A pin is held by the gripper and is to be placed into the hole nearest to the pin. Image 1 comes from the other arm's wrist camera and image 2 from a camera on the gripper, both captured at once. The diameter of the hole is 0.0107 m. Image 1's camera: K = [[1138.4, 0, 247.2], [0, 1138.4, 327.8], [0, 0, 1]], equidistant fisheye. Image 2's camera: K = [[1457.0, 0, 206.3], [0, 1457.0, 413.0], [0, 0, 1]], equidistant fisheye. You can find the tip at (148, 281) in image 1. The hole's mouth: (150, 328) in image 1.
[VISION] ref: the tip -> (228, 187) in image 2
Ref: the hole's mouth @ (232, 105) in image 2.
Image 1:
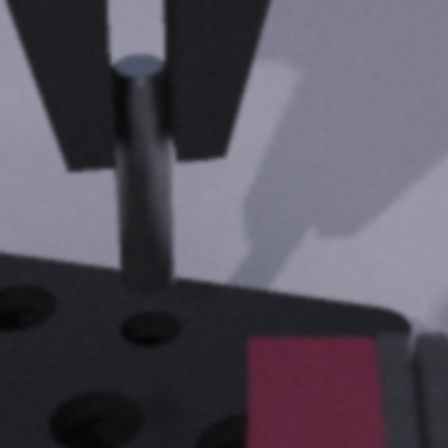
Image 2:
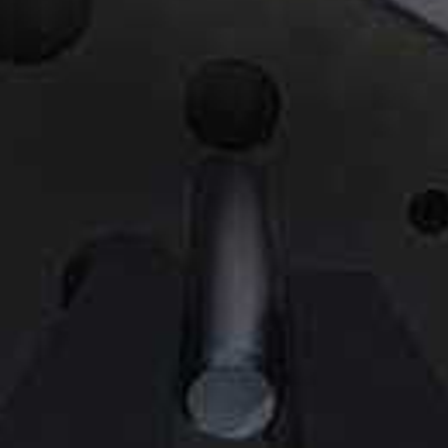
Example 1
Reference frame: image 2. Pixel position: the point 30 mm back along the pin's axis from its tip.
(230, 339)
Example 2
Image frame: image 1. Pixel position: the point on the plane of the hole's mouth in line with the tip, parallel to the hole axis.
(152, 346)
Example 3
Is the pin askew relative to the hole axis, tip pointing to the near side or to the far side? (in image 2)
Near side
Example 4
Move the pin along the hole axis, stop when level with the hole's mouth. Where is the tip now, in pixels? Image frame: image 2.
(227, 149)
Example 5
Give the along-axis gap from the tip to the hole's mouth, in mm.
12.8 mm
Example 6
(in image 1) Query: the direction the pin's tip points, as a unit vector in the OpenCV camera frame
[-0.02, 0.75, 0.66]
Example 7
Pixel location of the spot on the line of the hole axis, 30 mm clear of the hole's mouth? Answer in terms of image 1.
(141, 172)
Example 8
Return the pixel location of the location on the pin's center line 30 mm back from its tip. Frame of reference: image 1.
(141, 121)
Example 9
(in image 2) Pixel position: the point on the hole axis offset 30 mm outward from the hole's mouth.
(236, 195)
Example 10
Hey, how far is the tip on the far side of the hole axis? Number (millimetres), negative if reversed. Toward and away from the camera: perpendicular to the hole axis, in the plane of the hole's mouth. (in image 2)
5.0
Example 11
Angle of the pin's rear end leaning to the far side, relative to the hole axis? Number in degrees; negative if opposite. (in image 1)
-6
